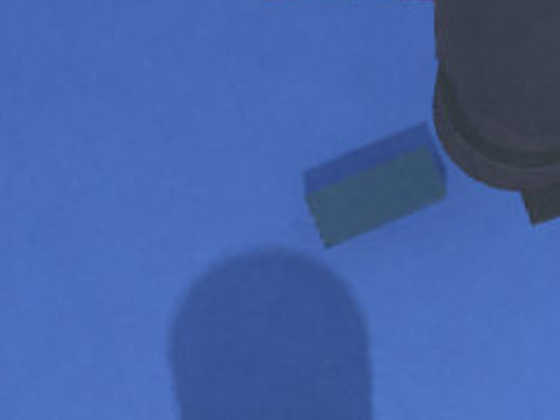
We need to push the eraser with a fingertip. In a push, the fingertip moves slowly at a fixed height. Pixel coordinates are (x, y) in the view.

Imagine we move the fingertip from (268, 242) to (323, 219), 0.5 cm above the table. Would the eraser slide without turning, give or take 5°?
Yes.
